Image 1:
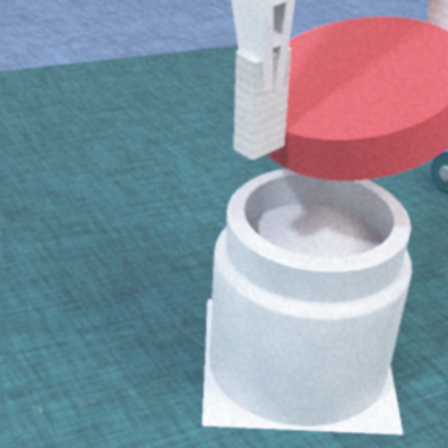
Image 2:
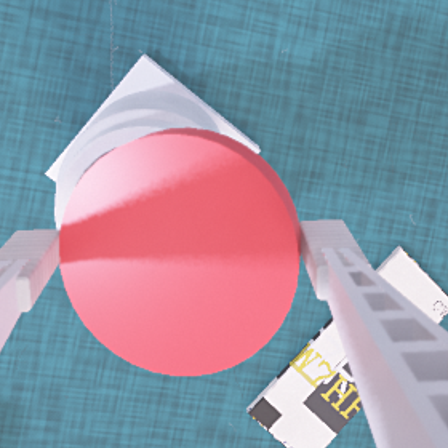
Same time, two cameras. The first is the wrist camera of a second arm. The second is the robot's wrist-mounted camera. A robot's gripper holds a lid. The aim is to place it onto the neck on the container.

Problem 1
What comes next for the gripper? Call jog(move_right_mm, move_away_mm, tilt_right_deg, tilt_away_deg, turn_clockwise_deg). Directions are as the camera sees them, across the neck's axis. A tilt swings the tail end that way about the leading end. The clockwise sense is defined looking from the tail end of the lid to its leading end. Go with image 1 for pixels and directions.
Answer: jog(-7.2, -10.8, 12, 8, 0)
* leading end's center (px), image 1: (361, 115)
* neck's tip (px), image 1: (318, 213)
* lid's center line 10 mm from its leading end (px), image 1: (358, 81)
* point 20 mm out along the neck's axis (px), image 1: (328, 147)
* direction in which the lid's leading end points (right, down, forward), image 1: [0.19, 0.66, 0.72]
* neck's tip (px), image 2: (143, 212)
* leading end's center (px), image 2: (188, 239)
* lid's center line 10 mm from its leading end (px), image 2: (177, 253)
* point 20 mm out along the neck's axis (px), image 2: (136, 240)
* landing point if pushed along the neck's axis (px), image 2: (188, 205)
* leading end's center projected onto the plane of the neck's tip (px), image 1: (348, 195)
